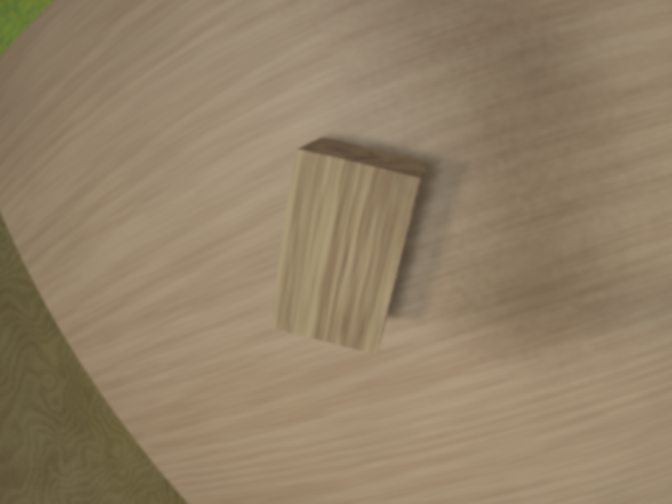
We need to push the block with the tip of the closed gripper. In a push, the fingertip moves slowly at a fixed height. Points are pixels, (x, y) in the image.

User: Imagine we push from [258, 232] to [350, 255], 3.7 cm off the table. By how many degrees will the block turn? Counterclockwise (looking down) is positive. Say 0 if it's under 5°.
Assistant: 0
